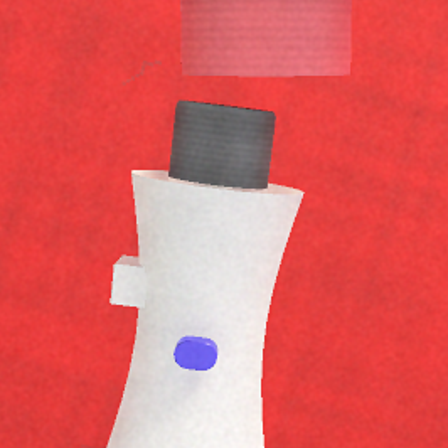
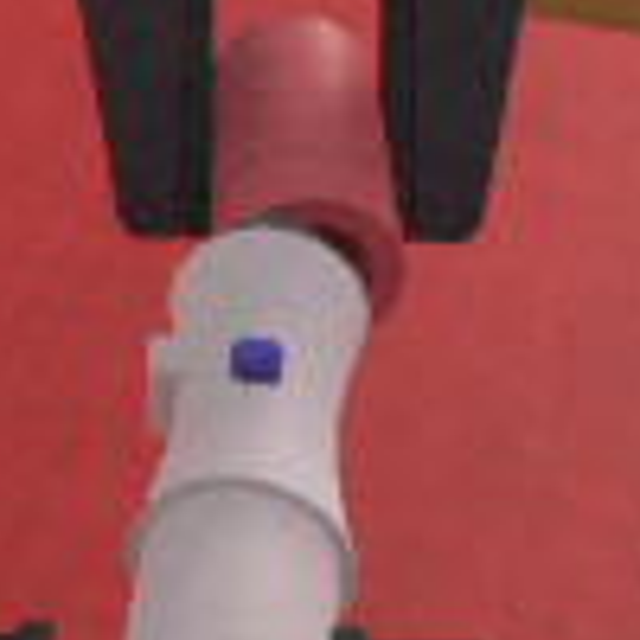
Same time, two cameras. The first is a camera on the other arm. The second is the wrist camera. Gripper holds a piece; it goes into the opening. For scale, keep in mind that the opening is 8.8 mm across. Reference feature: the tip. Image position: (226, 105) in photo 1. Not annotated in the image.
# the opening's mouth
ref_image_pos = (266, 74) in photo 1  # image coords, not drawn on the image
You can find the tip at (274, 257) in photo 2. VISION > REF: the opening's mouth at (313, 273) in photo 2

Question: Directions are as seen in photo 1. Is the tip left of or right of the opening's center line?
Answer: left

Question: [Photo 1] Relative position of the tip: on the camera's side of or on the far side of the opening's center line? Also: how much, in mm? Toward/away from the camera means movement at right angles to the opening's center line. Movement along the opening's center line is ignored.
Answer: camera's side, 3.2 mm

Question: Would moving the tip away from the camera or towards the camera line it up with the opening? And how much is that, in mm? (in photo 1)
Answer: away, 3.2 mm

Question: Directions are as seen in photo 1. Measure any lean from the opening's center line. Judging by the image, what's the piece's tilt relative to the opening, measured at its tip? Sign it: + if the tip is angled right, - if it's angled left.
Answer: 7.1°

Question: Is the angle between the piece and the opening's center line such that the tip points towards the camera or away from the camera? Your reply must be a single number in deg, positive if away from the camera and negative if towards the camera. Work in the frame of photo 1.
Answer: 1.5

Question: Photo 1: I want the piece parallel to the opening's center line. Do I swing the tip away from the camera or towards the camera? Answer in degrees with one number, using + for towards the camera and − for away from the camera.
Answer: 1.5
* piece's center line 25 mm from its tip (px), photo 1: (190, 421)
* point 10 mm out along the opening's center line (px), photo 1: (266, 203)
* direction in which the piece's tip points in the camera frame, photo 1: [0.12, -0.97, -0.23]
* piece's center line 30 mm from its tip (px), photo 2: (238, 581)
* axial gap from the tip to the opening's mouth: 2.2 mm
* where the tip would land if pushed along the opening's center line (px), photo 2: (272, 236)
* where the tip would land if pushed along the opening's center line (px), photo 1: (226, 75)
